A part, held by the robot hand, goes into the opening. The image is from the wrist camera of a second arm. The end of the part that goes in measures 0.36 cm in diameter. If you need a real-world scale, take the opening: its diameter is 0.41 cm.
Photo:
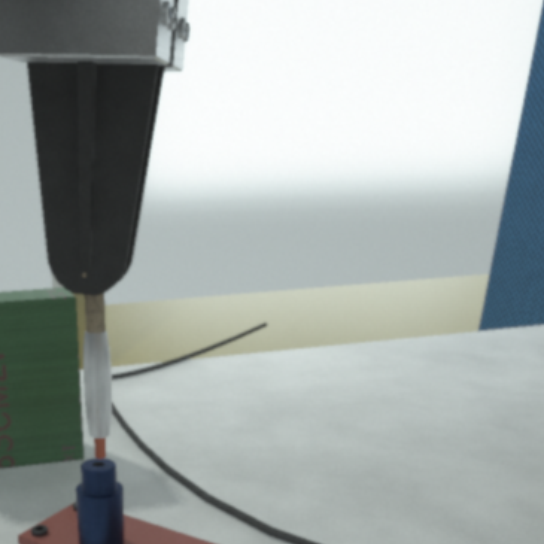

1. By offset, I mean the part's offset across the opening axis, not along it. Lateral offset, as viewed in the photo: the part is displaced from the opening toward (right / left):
Right
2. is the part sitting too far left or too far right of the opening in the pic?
too far right
